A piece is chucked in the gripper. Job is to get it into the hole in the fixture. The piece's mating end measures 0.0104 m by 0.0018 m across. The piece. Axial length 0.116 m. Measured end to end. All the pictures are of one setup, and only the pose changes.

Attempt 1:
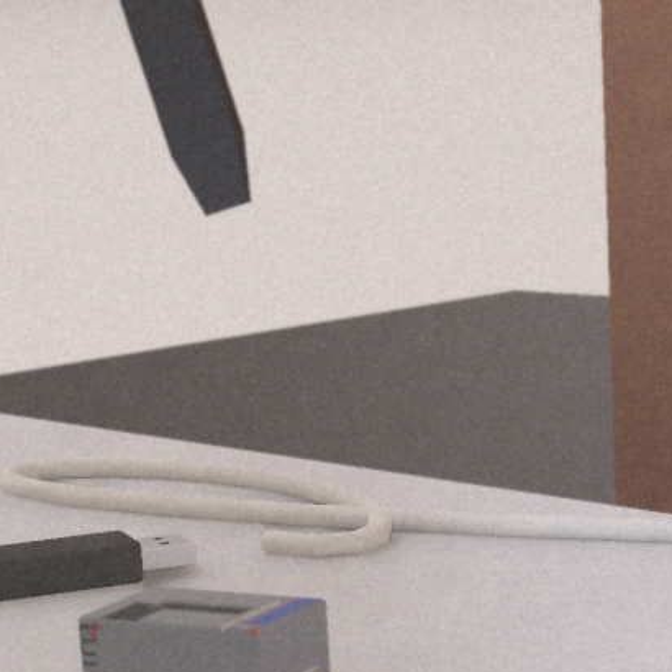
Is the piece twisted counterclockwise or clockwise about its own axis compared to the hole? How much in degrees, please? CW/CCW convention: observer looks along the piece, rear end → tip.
6 degrees clockwise
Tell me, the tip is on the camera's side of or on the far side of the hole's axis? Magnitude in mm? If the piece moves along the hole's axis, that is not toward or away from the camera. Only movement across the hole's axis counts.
12.1 mm to the far side

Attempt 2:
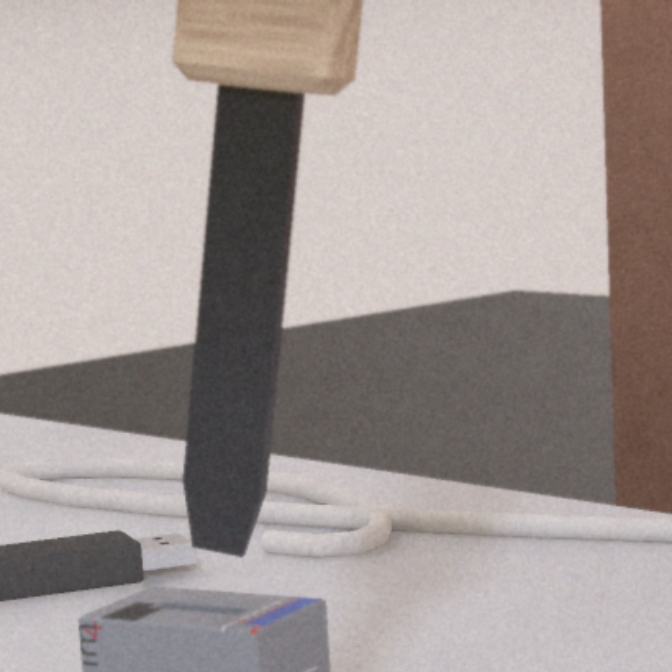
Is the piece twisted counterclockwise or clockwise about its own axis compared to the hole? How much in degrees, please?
3 degrees counterclockwise
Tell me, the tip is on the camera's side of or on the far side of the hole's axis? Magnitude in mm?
3.4 mm to the far side

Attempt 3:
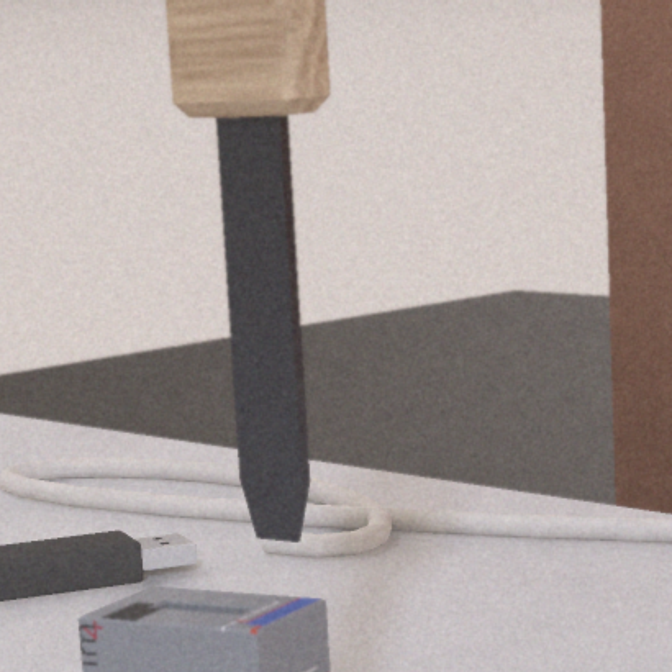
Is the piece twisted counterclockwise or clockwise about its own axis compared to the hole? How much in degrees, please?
9 degrees clockwise
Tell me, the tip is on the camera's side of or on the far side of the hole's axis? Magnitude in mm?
29.8 mm to the far side

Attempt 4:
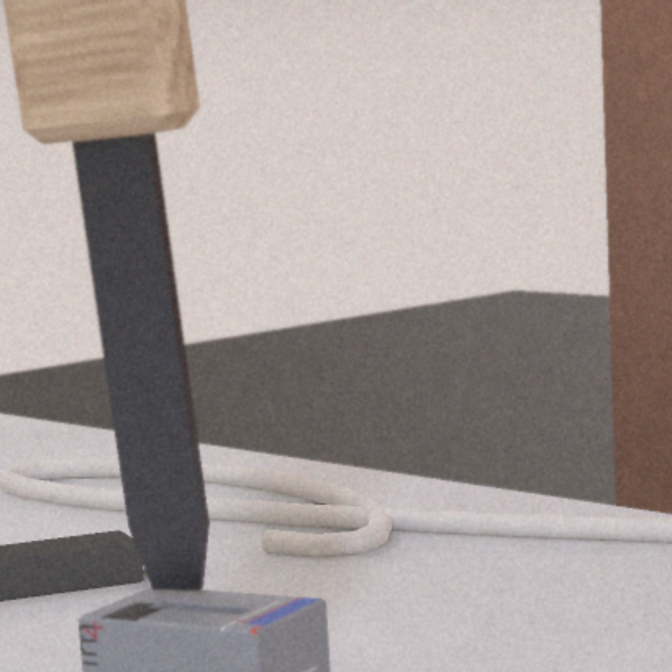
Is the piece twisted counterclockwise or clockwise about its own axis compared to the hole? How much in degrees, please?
2 degrees counterclockwise
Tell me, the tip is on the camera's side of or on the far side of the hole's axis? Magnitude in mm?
6.4 mm to the far side

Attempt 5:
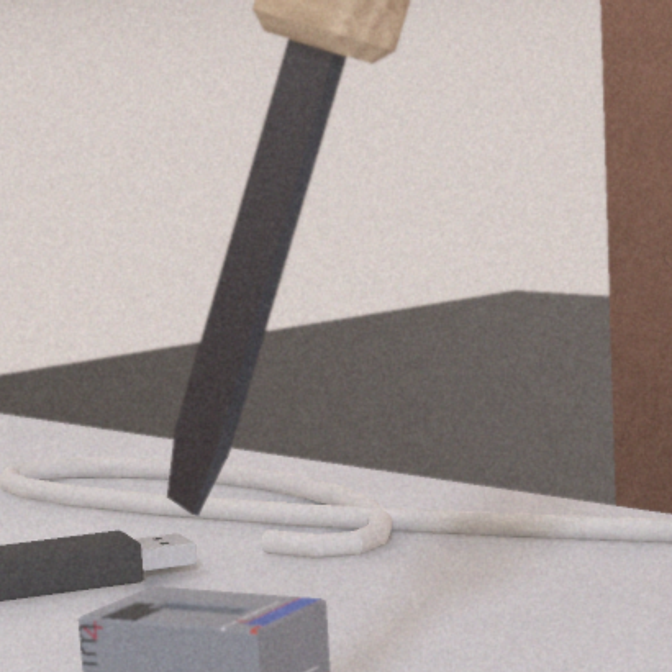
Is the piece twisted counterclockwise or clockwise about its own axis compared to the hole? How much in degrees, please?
30 degrees clockwise
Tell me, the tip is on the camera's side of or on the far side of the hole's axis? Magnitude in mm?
1.8 mm to the camera's side
